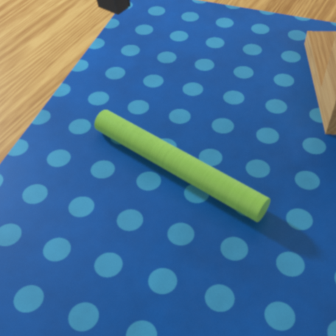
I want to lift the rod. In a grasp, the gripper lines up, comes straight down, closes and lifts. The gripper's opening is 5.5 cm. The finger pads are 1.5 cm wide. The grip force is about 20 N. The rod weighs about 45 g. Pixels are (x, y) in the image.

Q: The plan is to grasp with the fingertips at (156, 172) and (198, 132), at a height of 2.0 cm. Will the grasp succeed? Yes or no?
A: No
